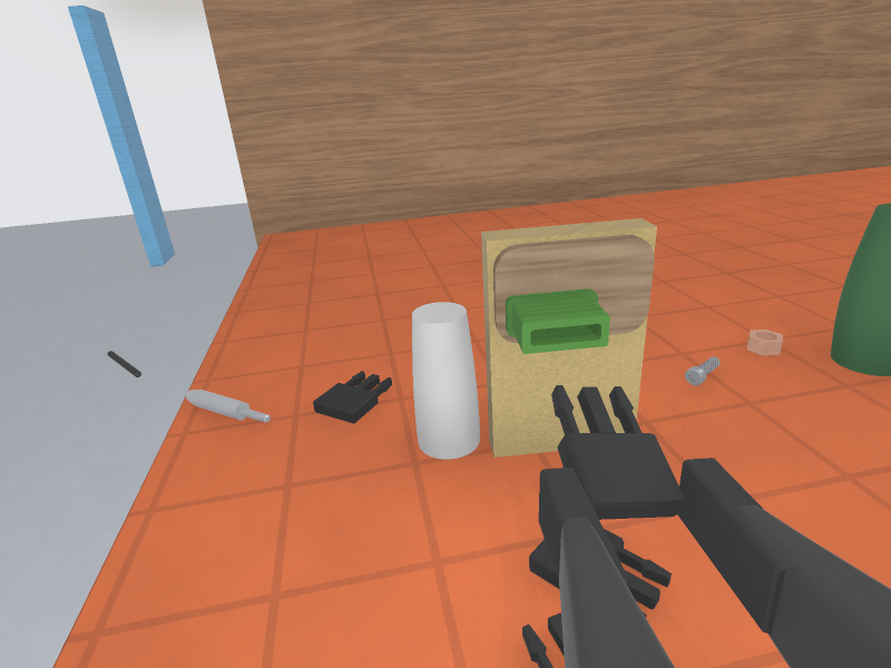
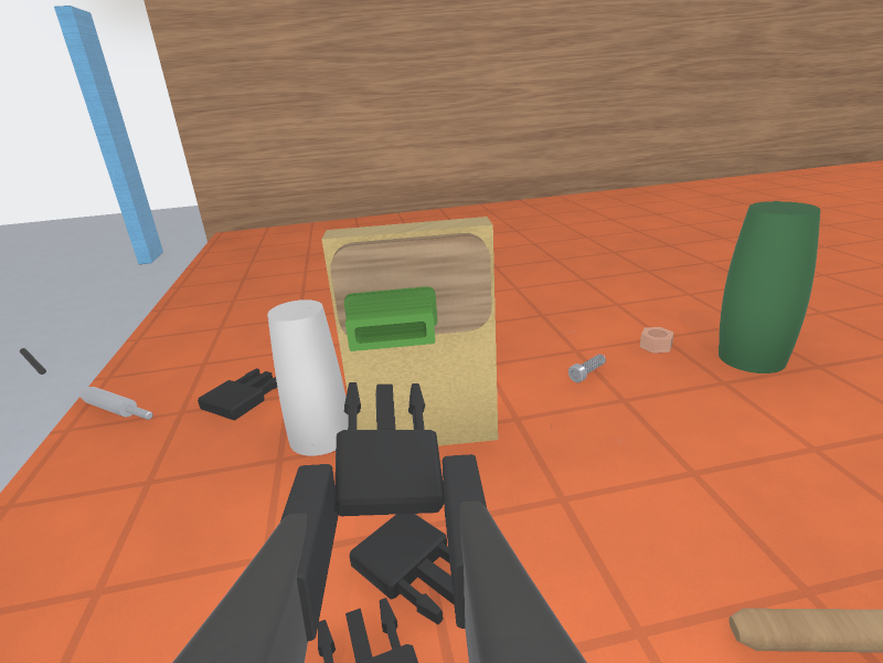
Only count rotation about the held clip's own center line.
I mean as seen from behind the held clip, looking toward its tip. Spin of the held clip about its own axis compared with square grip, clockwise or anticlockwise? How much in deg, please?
10° clockwise
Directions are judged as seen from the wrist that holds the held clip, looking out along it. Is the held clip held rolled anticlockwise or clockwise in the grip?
Clockwise
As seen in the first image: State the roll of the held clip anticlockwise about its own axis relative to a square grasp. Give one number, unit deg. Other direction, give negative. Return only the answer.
-10
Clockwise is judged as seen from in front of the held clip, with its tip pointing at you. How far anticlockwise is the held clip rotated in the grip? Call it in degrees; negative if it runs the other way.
10
